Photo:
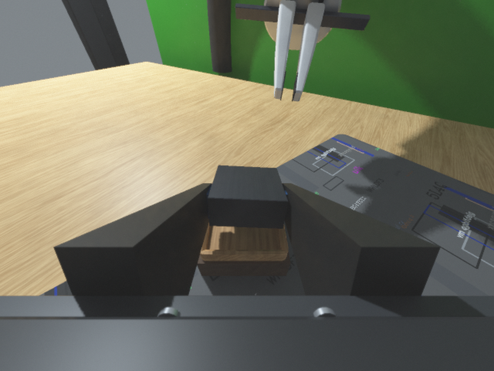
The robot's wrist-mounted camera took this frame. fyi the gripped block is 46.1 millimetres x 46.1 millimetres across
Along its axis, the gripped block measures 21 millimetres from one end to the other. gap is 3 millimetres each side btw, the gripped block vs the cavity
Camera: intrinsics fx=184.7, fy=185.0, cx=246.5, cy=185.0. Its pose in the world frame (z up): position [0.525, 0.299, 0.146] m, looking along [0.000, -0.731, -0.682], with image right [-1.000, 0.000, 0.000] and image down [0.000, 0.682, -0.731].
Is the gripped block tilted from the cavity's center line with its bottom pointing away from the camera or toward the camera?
Toward
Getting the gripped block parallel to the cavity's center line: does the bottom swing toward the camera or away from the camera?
Away
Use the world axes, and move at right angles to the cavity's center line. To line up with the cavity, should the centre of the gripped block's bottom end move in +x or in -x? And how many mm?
1.9 mm +x
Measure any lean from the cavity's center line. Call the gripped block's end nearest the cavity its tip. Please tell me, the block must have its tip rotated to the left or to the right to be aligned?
To the right.
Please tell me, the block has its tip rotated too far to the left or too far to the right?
Too far to the left.
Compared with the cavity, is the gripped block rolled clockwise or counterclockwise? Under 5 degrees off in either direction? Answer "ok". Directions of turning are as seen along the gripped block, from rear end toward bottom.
ok
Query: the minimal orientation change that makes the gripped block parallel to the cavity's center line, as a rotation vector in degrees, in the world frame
[-13, 3, 0]
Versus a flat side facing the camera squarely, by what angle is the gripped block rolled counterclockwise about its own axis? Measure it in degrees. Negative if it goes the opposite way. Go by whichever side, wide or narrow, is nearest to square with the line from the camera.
2
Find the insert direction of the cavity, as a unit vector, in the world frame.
[0.00, 0.00, -1.00]
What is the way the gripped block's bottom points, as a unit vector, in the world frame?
[0.06, 0.23, -0.97]
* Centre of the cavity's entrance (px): [243, 217]
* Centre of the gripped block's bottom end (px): [246, 205]
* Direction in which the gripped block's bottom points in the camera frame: [-0.06, 0.87, 0.50]
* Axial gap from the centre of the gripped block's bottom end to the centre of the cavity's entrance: 12.9 mm
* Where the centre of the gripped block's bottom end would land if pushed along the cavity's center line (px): [246, 216]
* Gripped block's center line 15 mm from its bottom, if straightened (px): [246, 191]
